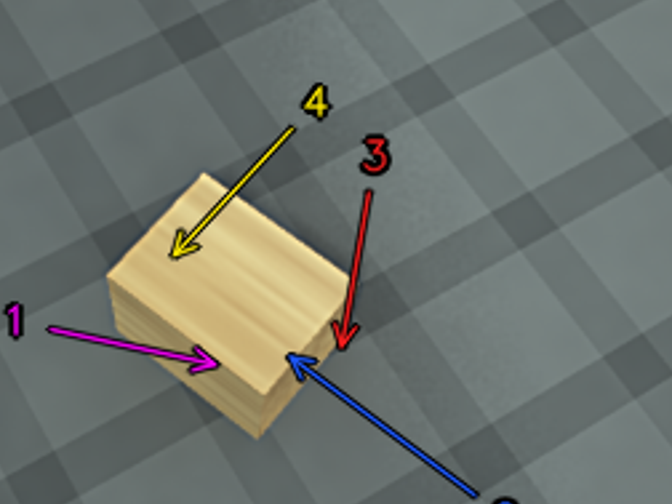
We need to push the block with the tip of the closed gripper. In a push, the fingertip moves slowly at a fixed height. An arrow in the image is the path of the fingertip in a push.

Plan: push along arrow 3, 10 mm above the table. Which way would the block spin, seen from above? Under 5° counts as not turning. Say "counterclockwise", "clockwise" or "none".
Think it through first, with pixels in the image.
The push goes from (369, 192) to (341, 346).
In the image, it goes mostly down.
The center of mass is at (231, 308).
The push's line passes right of the center of mass.
Pushing down, right of the center of mass, turns it clockwise.
Answer: clockwise
